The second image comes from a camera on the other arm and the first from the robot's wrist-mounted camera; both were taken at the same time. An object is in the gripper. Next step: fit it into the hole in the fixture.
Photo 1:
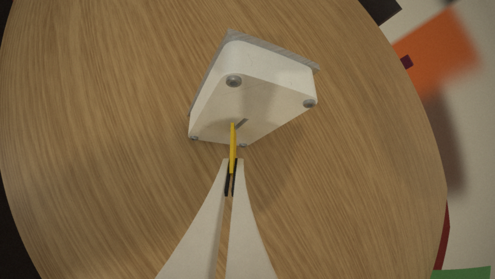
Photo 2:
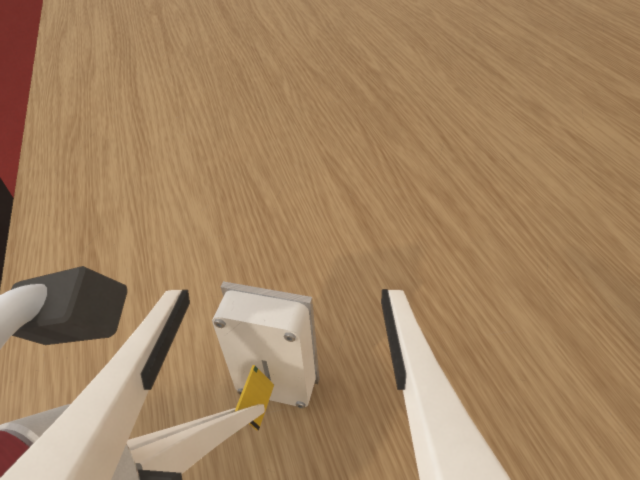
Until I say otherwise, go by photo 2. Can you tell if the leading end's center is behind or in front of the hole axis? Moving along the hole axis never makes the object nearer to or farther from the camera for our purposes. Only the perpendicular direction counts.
behind
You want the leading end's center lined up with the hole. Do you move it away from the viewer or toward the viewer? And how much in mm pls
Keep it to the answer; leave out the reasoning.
4.0 mm toward
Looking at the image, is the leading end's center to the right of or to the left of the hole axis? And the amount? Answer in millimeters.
0.7 mm left
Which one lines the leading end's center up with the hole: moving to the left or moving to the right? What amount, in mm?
0.7 mm right
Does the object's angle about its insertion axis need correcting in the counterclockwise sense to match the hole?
No.
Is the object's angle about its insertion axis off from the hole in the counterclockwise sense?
Yes.
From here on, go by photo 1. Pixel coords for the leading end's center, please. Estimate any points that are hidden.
(233, 129)
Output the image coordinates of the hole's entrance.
(238, 125)
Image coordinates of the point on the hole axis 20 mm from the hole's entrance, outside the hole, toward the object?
(237, 154)
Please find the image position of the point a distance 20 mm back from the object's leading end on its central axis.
(233, 158)
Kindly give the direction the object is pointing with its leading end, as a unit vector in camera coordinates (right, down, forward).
[0.00, -0.95, 0.32]
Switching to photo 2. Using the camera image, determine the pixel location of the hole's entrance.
(266, 370)
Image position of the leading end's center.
(263, 375)
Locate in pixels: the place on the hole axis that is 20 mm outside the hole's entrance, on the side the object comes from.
(256, 398)
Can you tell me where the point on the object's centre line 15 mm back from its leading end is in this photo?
(256, 395)
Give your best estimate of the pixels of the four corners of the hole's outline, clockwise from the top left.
(261, 359), (266, 360), (271, 380), (266, 379)
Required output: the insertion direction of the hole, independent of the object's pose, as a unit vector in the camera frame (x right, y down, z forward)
[0.25, -0.70, 0.67]
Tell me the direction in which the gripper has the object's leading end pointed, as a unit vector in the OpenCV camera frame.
[0.25, -0.70, 0.67]
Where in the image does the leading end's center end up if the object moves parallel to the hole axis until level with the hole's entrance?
(264, 372)
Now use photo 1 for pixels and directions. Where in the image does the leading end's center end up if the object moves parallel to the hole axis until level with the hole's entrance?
(233, 127)
